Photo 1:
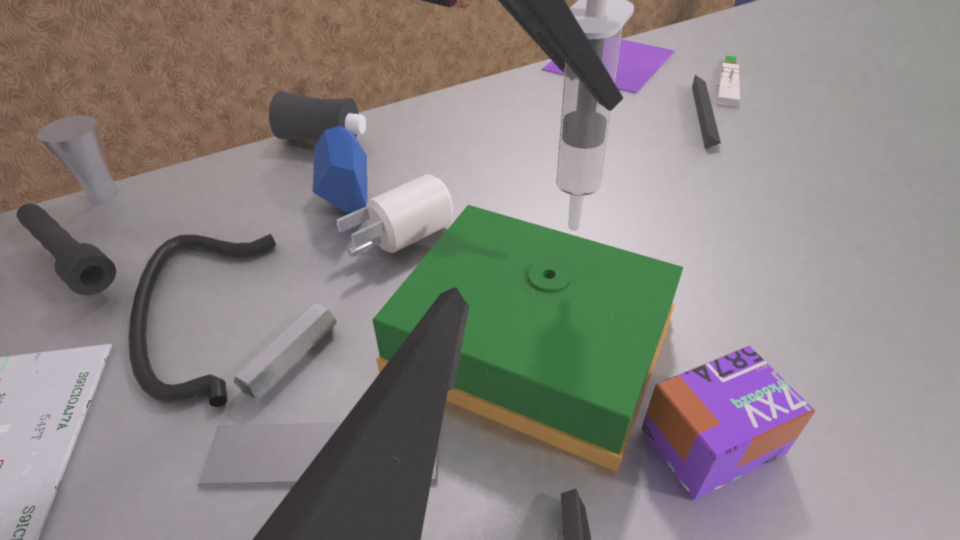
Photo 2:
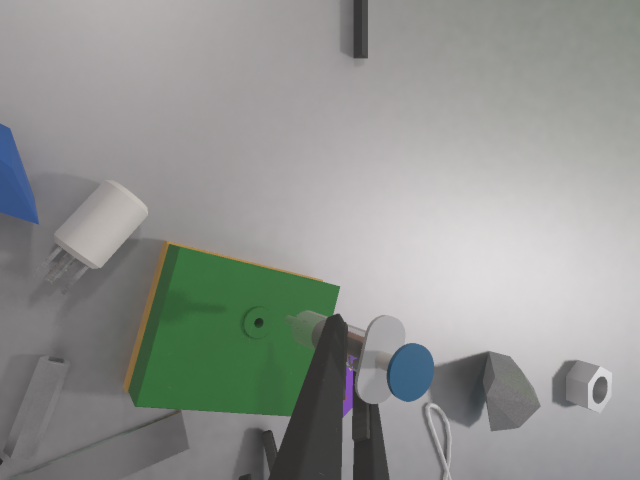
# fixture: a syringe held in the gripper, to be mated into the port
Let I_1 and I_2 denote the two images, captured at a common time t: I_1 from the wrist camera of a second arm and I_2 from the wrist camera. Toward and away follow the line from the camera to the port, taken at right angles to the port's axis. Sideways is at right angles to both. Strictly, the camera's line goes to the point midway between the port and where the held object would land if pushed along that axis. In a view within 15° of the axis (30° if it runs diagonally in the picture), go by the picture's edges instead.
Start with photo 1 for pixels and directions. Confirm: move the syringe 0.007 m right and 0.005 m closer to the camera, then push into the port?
No. That move goes the wrong way. Move the syringe 0.007 m left and 0.005 m closer to the camera. Then slide it straight in.
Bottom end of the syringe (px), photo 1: [573, 227]
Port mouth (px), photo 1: [548, 274]
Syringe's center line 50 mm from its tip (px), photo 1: [588, 90]
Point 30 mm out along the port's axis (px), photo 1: [555, 208]
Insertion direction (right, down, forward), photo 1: [0.01, 0.73, 0.69]
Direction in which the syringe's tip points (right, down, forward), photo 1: [0.02, 0.74, 0.67]
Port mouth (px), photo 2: [258, 322]
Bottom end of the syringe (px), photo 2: [288, 319]
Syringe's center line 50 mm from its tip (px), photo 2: [346, 344]
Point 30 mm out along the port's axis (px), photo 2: [285, 337]
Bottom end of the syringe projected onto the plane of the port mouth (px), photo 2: [271, 311]
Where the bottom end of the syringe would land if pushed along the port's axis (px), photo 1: [568, 267]

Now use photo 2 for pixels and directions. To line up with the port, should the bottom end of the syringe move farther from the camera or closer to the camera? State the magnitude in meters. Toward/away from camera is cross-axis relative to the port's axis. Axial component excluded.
Closer, 0.003 m

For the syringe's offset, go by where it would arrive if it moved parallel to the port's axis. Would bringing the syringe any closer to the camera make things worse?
No

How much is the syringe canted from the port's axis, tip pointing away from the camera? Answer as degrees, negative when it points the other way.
+1

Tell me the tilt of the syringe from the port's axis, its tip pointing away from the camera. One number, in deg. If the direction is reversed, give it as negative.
+1
